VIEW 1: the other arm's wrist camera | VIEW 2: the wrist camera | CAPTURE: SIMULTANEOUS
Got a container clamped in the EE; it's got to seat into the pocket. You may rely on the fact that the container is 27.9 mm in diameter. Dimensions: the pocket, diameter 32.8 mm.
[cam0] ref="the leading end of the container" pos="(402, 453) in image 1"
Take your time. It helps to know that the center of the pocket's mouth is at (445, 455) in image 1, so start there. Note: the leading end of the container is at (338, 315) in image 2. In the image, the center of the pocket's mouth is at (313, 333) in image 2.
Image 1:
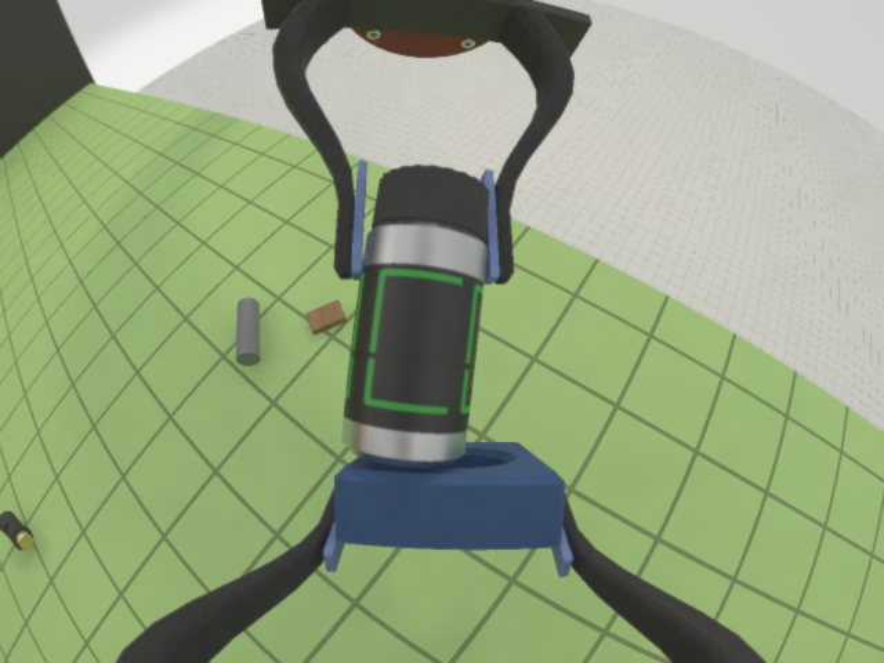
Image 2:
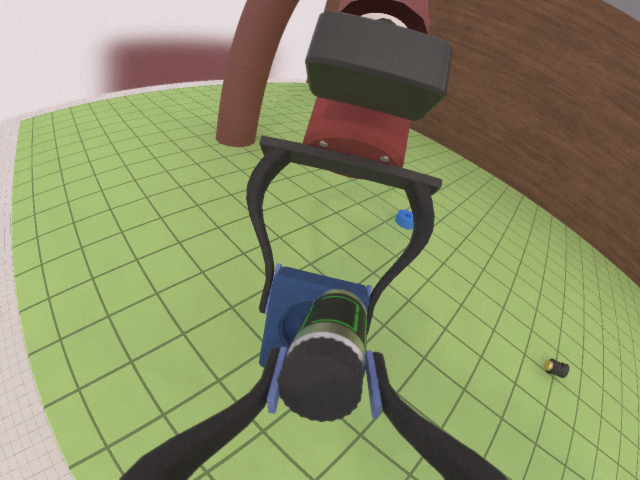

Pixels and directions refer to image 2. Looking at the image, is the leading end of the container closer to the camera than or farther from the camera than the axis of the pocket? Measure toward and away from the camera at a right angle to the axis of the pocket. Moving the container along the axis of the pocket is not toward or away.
closer

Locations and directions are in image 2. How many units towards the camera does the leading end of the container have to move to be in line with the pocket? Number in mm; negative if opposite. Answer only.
-14

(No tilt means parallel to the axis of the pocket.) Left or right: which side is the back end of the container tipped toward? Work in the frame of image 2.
Left

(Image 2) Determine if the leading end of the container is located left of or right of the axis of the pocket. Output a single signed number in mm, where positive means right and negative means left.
+11

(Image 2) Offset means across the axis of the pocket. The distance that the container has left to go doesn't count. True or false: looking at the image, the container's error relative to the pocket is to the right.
True

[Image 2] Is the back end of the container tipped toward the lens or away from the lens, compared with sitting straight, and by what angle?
Toward the lens, 4.0°
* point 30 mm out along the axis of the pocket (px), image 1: (448, 340)
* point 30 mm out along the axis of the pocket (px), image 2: (306, 368)
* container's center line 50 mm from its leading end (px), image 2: (324, 370)
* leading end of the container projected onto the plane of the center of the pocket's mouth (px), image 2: (338, 312)
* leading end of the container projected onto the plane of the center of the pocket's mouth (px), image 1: (401, 464)

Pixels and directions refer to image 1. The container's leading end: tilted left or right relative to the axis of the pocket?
left

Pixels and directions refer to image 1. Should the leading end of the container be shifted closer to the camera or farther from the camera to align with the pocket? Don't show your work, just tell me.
farther

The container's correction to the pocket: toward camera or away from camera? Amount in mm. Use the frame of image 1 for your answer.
Away from camera, 14 mm.
